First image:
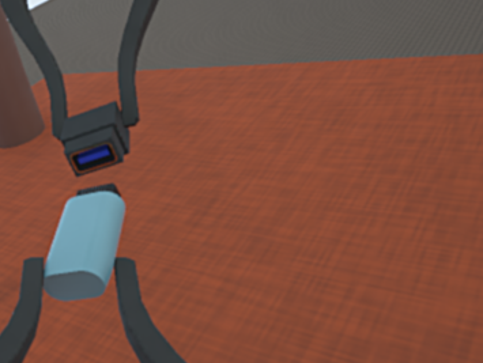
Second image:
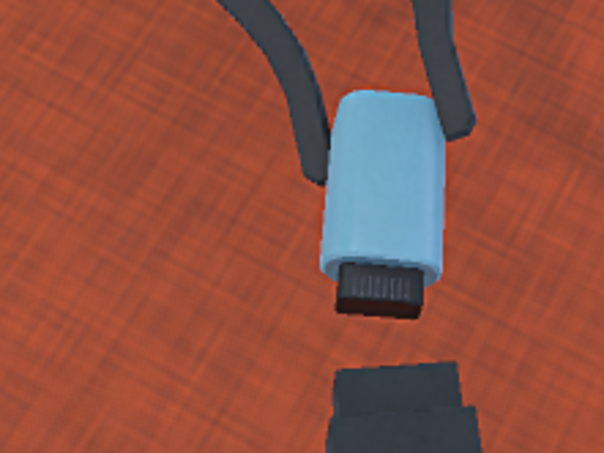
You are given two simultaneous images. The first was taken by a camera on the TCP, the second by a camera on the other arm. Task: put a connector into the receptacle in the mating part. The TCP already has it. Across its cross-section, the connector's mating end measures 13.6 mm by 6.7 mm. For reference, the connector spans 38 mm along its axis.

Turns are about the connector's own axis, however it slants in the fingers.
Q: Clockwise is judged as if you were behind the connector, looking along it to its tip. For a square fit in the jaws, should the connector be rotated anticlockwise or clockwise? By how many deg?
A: clockwise, 25°
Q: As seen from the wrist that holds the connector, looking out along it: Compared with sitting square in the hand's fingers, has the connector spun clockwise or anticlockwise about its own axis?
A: anticlockwise
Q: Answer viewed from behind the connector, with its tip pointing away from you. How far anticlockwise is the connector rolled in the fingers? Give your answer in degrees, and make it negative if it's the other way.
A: 25
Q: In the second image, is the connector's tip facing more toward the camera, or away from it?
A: toward
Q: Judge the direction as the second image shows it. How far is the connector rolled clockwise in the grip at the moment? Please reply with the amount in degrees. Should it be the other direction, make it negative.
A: 25
